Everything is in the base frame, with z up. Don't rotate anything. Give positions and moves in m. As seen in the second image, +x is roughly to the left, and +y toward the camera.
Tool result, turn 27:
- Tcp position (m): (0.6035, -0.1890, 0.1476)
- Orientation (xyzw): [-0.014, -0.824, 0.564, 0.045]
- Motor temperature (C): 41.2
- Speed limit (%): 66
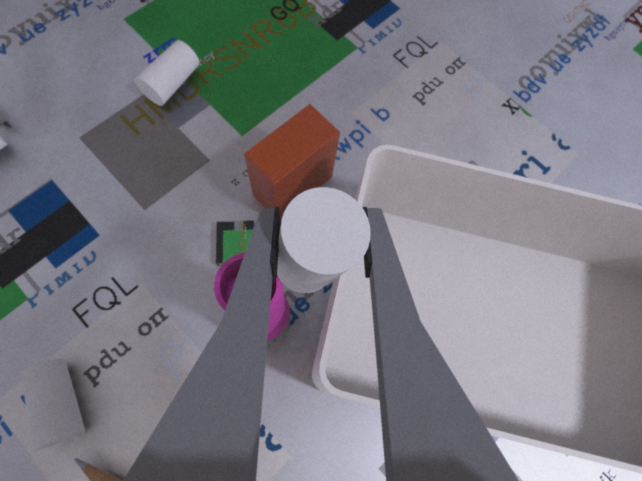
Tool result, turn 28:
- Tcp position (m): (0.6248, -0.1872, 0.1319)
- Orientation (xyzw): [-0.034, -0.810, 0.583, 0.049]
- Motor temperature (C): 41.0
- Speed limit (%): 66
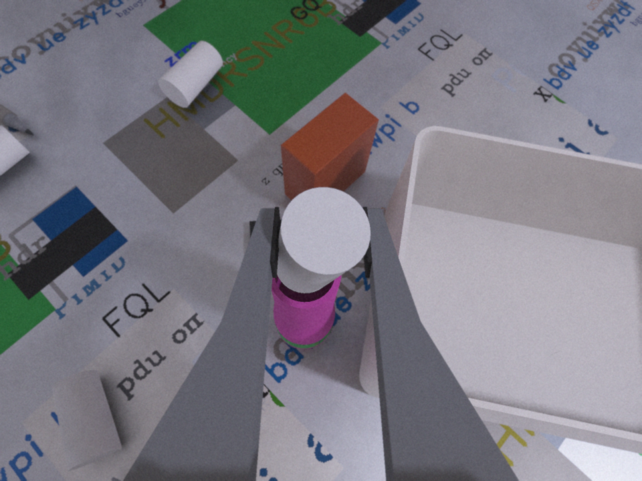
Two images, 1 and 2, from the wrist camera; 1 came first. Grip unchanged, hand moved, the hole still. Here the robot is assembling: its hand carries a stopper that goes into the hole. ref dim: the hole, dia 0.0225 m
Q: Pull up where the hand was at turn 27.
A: (0.6035, -0.1890, 0.1476)
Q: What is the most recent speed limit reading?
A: 66%
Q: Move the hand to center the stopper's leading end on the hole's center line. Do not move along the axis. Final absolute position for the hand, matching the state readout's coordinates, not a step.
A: (0.6247, -0.1872, 0.1319)
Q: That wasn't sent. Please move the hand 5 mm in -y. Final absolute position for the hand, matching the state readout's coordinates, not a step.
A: (0.6248, -0.1922, 0.1319)
